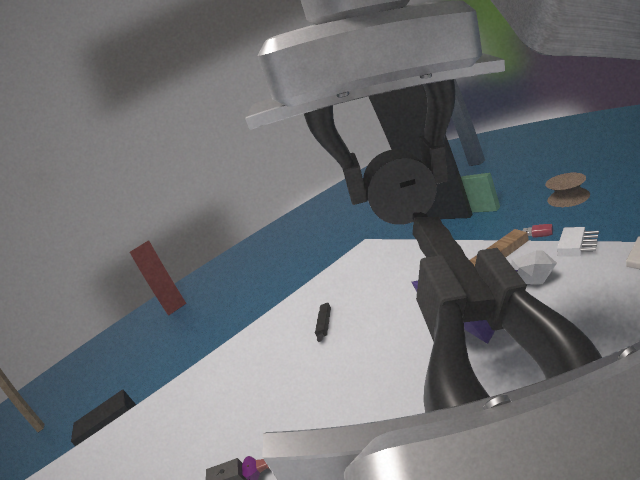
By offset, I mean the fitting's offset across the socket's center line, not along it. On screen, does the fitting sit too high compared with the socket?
No
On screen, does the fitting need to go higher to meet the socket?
Yes
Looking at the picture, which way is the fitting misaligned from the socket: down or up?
Down
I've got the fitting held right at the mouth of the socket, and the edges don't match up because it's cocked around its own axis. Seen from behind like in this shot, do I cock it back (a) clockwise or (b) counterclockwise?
b
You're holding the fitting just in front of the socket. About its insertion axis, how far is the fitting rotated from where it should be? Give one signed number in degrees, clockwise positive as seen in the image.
+16°
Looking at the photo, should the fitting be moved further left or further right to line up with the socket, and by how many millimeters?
Further left, 3.0 mm
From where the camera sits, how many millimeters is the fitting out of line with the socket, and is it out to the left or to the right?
3.0 mm, to the right
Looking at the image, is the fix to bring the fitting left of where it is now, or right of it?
The fix is to bring it left.
